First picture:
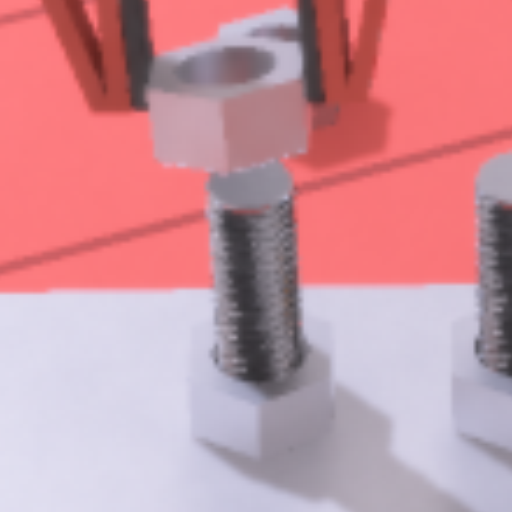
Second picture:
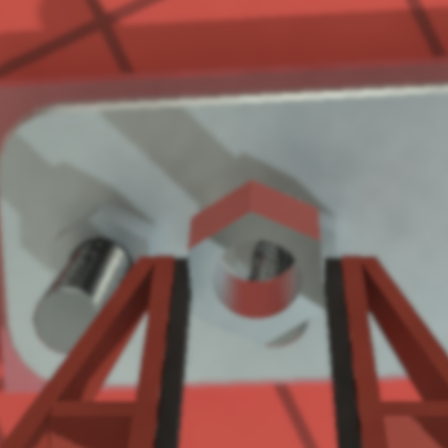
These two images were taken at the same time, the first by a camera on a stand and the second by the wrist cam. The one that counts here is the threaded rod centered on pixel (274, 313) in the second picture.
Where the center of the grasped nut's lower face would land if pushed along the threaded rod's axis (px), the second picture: (267, 210)
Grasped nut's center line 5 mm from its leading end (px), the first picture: (228, 86)
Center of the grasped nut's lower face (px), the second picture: (257, 244)
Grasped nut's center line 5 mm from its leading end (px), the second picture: (257, 270)
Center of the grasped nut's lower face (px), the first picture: (235, 141)

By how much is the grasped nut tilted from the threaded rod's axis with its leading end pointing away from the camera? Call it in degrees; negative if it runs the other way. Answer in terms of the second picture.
-13

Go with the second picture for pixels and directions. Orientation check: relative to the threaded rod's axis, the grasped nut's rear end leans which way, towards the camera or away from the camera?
Away
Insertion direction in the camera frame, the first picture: [-0.01, 0.83, 0.56]

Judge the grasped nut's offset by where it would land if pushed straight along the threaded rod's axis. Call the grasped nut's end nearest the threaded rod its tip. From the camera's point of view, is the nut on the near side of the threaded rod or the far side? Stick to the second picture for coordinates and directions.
The near side.

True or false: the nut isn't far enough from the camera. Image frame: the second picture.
True
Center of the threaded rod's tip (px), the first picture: (249, 181)
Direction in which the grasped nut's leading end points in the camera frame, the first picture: [0.07, 0.94, 0.33]

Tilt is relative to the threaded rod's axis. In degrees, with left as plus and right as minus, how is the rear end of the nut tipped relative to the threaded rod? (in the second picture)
-8°
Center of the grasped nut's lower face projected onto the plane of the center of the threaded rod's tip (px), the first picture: (243, 265)
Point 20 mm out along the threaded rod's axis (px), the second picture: (259, 380)
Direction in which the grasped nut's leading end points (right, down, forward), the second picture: [0.00, -0.30, 0.96]

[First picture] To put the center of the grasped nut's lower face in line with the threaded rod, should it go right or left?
Right

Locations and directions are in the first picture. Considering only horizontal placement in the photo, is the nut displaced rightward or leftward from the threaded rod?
It's displaced leftward.
